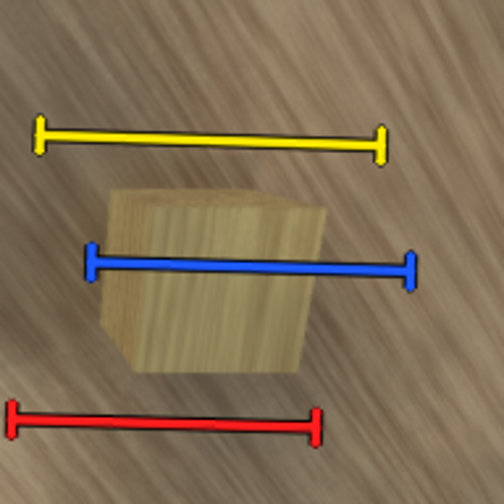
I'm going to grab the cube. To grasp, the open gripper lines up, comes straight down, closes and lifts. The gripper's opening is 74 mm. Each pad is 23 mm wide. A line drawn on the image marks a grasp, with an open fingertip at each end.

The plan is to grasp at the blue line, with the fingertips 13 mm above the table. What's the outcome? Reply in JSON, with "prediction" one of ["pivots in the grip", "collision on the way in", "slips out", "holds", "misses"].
{"prediction": "holds"}
